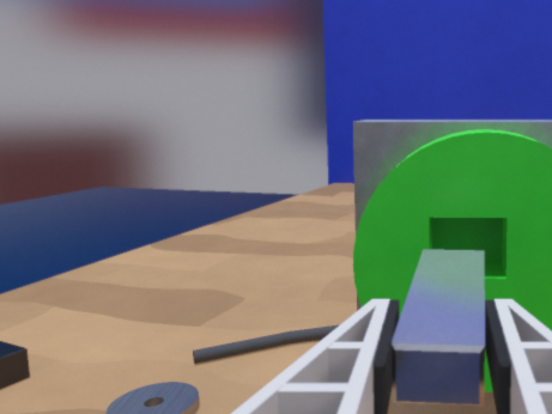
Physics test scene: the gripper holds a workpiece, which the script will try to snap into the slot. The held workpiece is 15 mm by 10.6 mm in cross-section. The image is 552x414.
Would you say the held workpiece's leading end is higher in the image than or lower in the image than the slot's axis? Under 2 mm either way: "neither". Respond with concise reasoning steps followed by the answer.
Tip at (453, 269), slot at (467, 248)
Gap along the axis ≈ 25.9 mm
Pushed straight in, it lands at (455, 243)
Its miss has a component of 4.4 px toward the top of the picture
Scale that way ≈ 3.33 px/mm
Offset = 4.4 / 3.33 = 1.3 mm
Answer: neither

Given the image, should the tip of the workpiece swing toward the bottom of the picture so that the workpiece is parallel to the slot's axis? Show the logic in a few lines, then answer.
Tip at (453, 269)
30 mm back along its center line: (445, 322)
If it were straight, that would be at (451, 314)
The difference has a component of 8.6 px toward the bottom of the picture
At about 4.92 px/mm, that's 8.6 / 4.92 = 1.7 mm
Its back end leans asin(1.7 / 30) = 3° that way, so its tip points toward the top of the picture
Answer: yes

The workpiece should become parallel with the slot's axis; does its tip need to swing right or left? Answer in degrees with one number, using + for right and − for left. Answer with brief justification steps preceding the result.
Tip at (453, 269)
30 mm back along its center line: (445, 322)
If it were straight, that would be at (451, 314)
The difference has a component of 5.6 px left
At about 5.14 px/mm, that's 5.6 / 5.14 = 1.1 mm
Its back end leans asin(1.1 / 30) = 2° that way, so its tip points right
Answer: -2

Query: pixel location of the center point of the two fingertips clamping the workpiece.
(442, 321)

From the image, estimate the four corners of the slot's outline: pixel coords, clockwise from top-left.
(429, 217), (507, 217), (506, 278), (429, 277)

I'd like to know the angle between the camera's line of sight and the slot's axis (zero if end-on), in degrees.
15

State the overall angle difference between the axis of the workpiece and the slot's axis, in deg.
4
